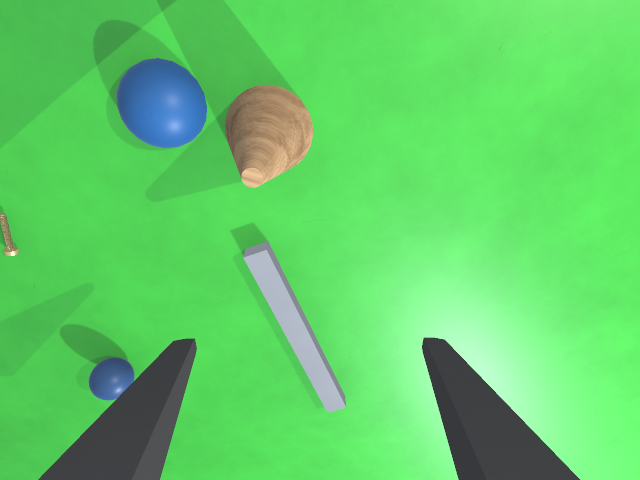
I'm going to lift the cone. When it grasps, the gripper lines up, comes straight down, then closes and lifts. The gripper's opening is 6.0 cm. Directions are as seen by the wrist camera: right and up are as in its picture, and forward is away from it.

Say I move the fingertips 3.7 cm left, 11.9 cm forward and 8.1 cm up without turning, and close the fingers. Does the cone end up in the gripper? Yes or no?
No

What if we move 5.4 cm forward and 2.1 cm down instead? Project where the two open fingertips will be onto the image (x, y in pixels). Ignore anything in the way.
(237, 362) and (388, 361)

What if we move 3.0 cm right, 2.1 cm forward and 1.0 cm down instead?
(310, 357) and (498, 356)

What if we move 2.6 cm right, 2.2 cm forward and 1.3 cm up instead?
(299, 284) and (486, 284)

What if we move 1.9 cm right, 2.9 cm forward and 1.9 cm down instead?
(278, 377) and (455, 376)
